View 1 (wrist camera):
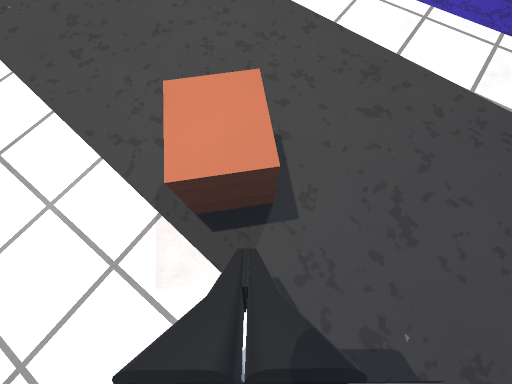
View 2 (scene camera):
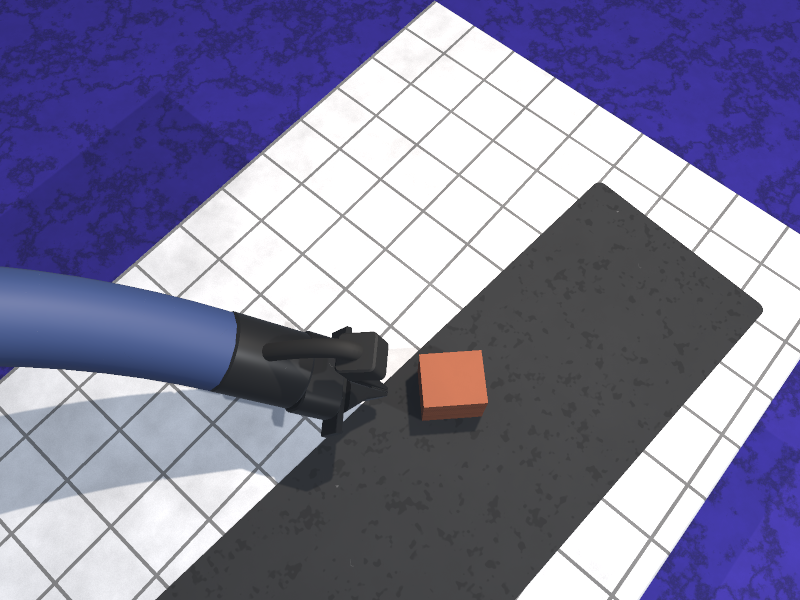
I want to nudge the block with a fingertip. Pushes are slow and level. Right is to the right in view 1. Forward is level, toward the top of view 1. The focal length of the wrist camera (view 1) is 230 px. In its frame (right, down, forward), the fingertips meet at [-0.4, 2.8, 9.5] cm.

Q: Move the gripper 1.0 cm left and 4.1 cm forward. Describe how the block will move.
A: It slides along with almost no turn.

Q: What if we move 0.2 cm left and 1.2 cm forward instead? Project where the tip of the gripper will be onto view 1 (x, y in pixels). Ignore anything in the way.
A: [242, 231]

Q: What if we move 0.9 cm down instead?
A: [248, 262]
